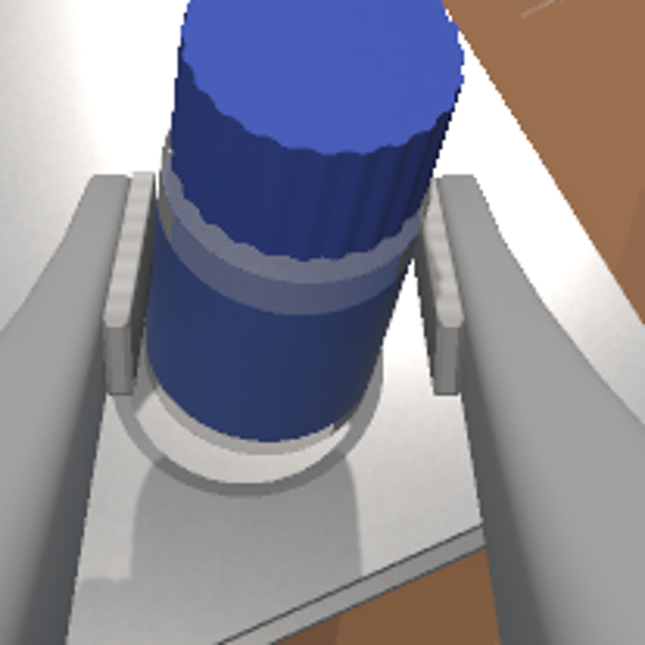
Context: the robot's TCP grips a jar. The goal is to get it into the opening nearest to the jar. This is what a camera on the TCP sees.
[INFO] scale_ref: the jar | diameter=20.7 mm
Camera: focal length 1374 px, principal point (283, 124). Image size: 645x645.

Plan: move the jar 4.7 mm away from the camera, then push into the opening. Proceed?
Not yet. Swing the jar's rear end 8° left and 7° toward the camera, pivoting on its bottom. Then make that move, and guide it straight in.
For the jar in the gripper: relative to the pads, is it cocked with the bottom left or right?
Left
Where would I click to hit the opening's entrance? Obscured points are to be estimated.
(246, 361)
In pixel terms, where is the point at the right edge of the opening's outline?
(367, 355)
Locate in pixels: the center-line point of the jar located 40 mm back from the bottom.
(318, 69)
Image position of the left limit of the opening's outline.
(125, 368)
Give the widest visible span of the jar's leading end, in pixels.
182 px
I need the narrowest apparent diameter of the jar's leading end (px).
158 px
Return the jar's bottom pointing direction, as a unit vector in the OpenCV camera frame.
[-0.12, 0.64, 0.76]
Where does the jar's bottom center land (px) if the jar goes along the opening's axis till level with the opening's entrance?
(258, 405)
